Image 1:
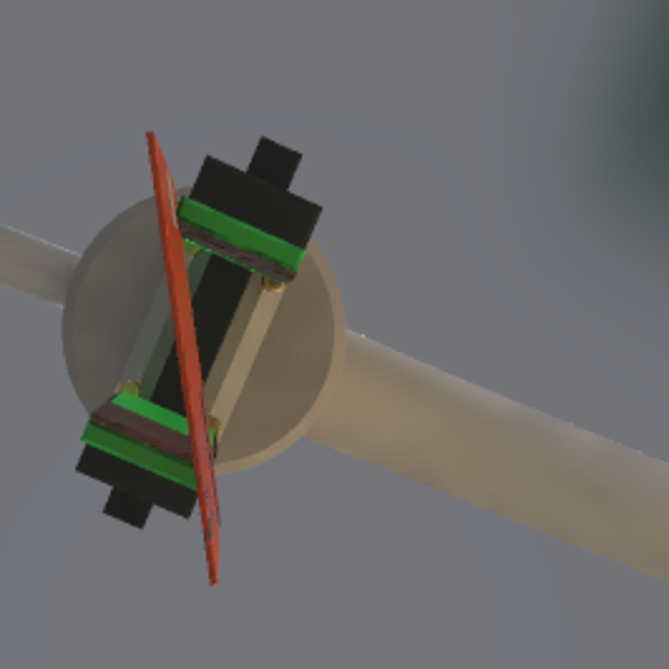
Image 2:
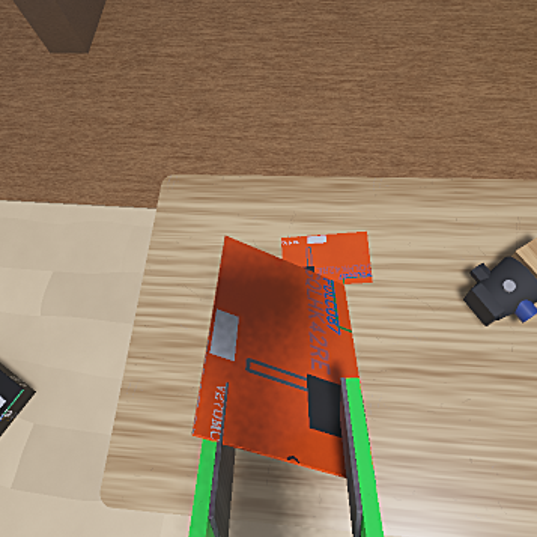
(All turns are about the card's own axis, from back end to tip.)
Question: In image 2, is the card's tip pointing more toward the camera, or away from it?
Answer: Away

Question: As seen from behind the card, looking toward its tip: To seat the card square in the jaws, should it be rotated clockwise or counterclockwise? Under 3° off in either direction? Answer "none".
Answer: Counterclockwise

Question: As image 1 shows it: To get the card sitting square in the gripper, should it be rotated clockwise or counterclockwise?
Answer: Clockwise

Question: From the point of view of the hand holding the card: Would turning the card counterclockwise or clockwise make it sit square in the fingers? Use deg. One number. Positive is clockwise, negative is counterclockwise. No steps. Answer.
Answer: -31.4
